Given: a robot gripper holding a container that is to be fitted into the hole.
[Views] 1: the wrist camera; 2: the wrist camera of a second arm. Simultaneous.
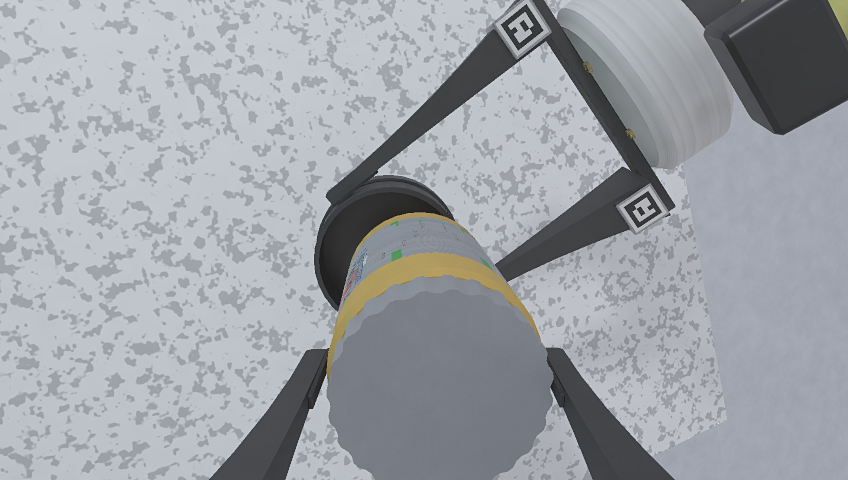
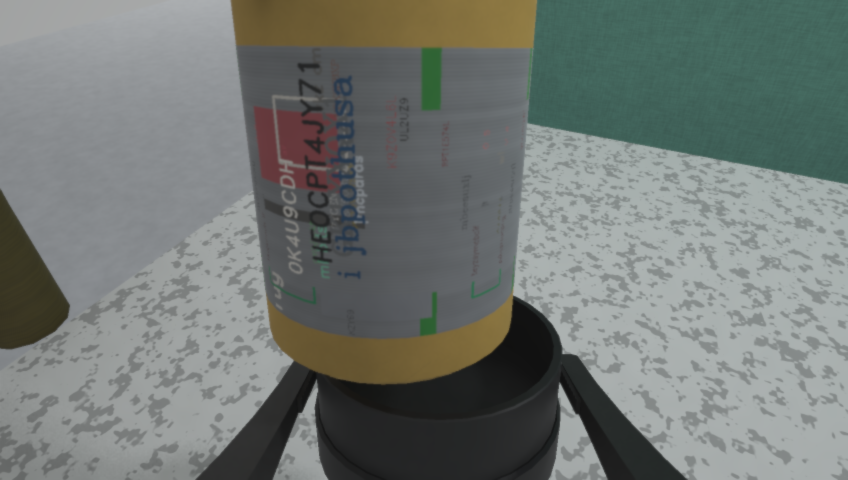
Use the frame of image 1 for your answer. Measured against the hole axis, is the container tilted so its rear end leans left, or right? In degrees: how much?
1° left

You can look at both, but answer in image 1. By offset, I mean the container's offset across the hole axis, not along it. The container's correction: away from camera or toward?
Toward the camera.

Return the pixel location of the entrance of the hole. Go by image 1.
(390, 261)

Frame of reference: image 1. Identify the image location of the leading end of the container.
(418, 280)

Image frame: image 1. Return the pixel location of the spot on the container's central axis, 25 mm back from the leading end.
(422, 300)

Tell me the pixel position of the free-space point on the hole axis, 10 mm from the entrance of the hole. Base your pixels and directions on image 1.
(390, 268)

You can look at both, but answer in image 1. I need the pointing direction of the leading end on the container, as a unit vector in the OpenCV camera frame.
[-0.08, -0.23, 0.97]

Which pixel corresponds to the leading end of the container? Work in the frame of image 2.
(392, 314)

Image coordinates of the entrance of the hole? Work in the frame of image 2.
(437, 334)

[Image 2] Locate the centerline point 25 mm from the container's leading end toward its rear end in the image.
(390, 227)

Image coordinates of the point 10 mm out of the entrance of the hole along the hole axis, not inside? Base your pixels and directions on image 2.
(437, 303)

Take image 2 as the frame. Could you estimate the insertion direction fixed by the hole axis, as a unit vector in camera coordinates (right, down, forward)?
[0.00, 0.93, 0.37]

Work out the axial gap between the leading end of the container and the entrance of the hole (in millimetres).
10

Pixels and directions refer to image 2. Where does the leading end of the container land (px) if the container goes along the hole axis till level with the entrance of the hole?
(393, 346)

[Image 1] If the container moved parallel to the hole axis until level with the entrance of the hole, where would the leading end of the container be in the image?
(417, 273)

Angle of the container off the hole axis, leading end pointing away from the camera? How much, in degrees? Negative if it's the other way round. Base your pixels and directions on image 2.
-1
